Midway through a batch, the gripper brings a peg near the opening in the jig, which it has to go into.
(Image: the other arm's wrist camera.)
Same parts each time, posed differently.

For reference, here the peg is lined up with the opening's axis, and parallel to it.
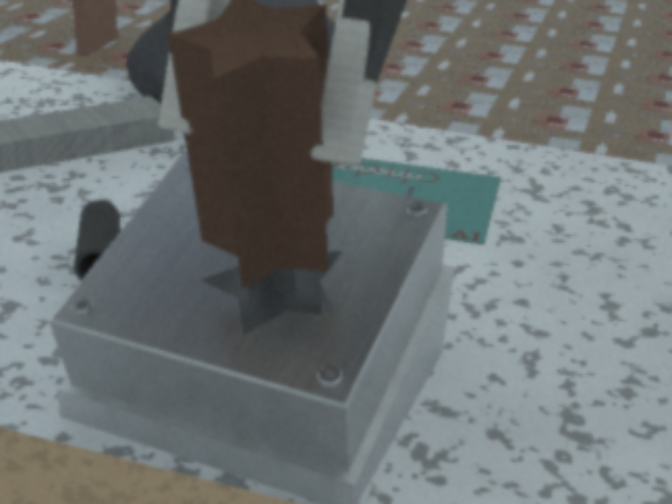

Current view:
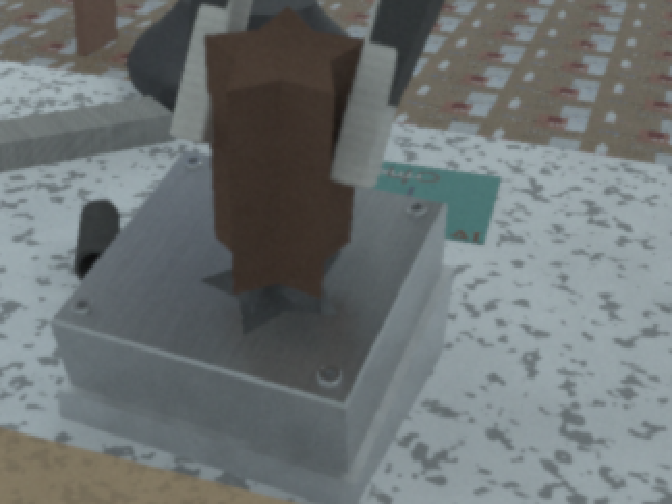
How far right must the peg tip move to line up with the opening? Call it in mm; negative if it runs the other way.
-1.4

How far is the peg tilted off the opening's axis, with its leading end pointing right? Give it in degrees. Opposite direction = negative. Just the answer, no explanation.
-4

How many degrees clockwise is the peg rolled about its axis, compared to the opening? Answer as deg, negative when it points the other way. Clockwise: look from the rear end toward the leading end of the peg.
16

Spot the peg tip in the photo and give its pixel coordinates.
[280, 255]

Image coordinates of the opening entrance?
[276, 281]

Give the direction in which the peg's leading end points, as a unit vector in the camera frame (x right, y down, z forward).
[0.02, 0.67, 0.74]
